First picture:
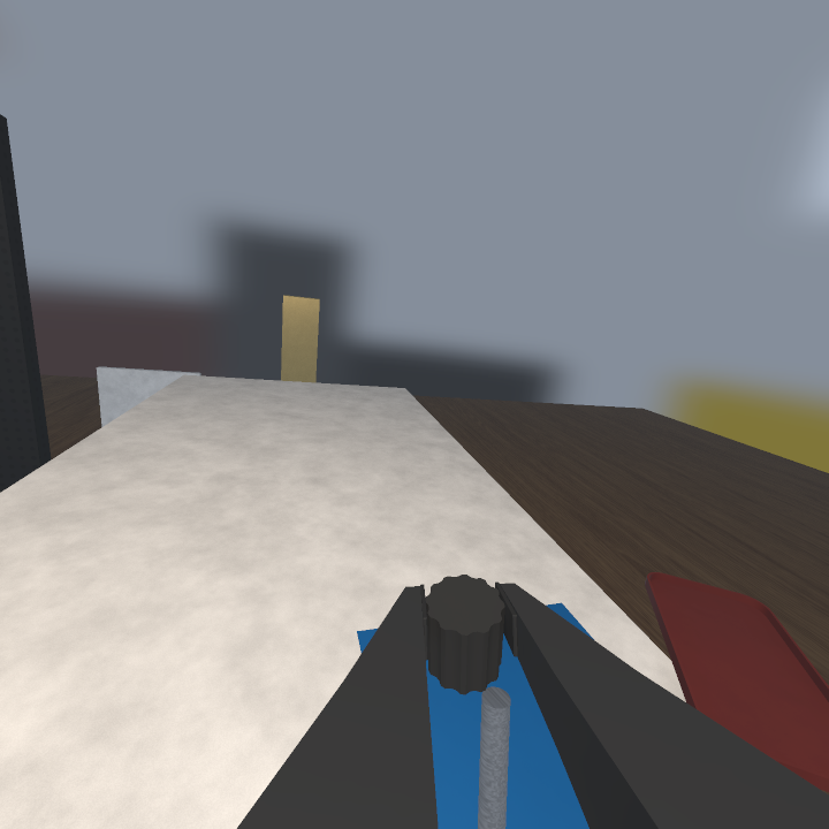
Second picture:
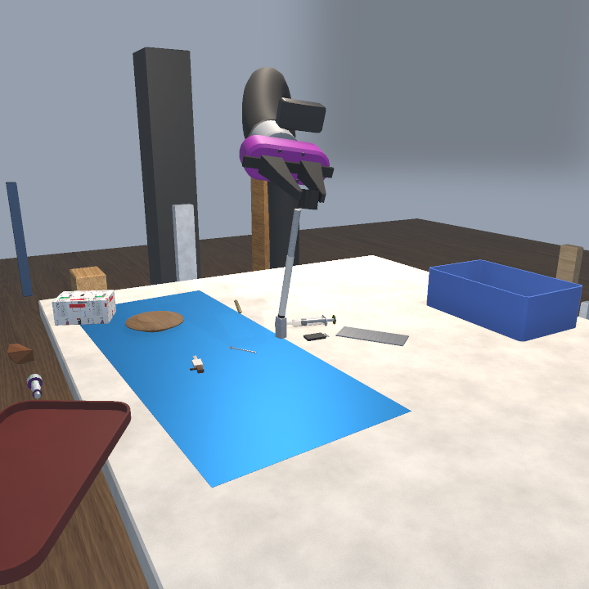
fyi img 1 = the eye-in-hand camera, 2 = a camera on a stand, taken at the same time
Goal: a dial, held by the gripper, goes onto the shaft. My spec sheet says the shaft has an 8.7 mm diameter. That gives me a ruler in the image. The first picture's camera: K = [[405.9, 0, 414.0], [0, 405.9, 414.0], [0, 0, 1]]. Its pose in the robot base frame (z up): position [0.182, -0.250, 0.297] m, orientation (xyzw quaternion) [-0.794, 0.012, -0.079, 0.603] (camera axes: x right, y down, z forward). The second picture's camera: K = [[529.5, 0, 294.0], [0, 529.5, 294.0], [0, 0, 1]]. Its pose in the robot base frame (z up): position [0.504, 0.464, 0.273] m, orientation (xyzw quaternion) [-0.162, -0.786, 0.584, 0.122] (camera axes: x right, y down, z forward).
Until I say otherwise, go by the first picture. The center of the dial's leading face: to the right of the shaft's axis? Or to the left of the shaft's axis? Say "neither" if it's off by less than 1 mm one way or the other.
left

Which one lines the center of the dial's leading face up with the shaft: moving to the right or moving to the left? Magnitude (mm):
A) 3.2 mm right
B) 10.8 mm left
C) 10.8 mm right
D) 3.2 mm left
C

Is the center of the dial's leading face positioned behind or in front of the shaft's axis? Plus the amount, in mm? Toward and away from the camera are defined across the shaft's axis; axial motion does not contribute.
behind, 9.1 mm

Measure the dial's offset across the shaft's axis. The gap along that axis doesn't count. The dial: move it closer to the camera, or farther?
Closer

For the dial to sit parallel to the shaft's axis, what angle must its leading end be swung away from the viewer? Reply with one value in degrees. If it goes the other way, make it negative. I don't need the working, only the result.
-14

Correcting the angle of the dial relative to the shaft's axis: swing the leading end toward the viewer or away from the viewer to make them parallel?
toward

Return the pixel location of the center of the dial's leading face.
(463, 658)

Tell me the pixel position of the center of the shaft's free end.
(496, 697)

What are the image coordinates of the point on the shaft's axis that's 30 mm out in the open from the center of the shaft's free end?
(499, 604)

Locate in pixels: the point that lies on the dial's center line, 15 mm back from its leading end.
(464, 623)

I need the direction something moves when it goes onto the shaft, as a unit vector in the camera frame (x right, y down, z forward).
[-0.02, 1.00, 0.09]

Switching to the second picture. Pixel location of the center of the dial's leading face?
(307, 208)

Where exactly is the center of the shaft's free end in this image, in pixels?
(297, 209)

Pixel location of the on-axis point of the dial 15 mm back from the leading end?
(308, 196)

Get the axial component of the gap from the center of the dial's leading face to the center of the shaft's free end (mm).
4.9 mm

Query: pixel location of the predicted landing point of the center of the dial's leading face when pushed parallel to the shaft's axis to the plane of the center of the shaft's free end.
(306, 212)

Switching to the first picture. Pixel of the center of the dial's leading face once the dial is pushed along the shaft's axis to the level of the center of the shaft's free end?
(462, 671)

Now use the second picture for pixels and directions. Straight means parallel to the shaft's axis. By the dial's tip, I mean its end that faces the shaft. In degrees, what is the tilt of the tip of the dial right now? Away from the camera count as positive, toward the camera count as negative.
-14°

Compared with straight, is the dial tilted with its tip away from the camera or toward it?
It's tilted with its tip toward the camera.
